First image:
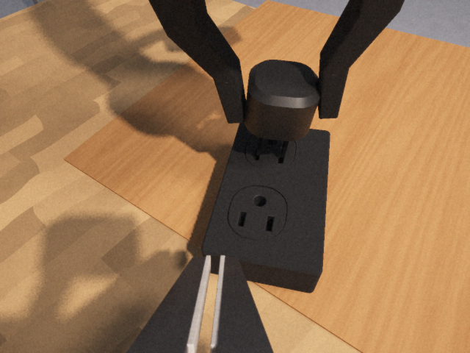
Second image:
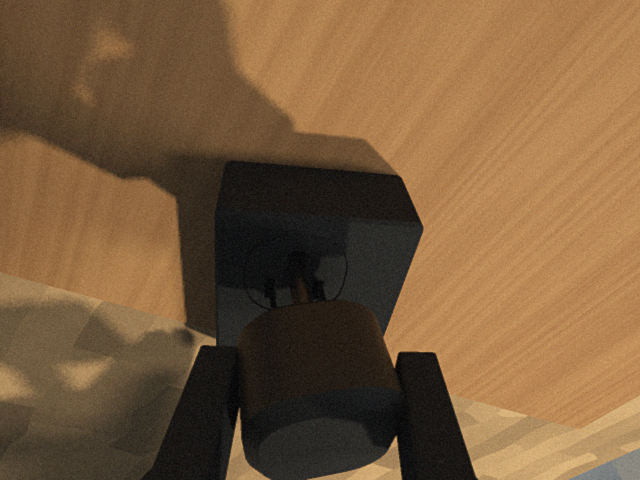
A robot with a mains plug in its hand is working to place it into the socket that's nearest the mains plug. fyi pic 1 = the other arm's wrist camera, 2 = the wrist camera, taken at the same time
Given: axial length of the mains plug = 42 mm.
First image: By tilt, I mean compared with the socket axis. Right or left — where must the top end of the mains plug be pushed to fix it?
It must be pushed to the left.
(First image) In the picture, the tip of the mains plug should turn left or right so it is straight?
right
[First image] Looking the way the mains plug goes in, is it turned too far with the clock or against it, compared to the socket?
Against it
